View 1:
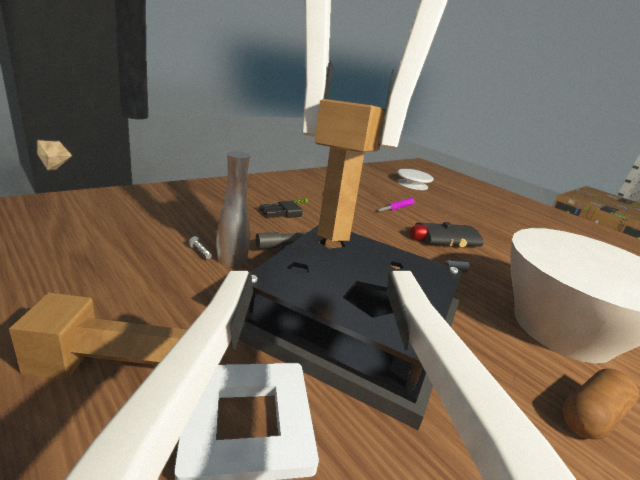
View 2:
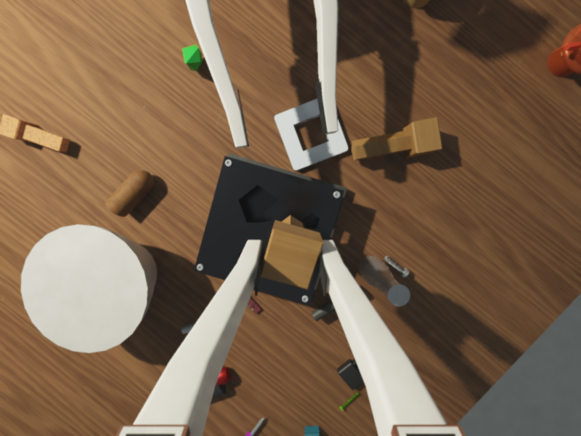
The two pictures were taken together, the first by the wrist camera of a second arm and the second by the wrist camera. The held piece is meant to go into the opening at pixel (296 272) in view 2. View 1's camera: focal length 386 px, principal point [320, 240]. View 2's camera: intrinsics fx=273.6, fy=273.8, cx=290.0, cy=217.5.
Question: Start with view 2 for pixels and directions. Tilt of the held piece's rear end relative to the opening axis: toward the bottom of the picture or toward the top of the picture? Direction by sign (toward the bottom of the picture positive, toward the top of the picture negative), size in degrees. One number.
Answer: +8
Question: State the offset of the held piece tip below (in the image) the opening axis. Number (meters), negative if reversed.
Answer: -0.0449
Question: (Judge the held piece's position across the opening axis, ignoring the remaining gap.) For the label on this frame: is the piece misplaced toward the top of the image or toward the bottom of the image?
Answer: Top
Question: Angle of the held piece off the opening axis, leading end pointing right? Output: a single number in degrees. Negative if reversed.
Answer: -2
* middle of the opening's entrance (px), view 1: [331, 241]
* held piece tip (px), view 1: [333, 235]
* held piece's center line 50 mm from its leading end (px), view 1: [346, 153]
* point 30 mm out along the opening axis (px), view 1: [338, 204]
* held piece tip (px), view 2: [290, 227]
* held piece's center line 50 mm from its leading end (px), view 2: [290, 245]
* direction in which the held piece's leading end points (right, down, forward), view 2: [0.00, -0.21, 0.98]
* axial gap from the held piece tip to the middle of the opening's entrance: 0.0264 m
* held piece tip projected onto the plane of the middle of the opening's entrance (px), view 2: [291, 224]
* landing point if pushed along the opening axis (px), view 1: [326, 272]
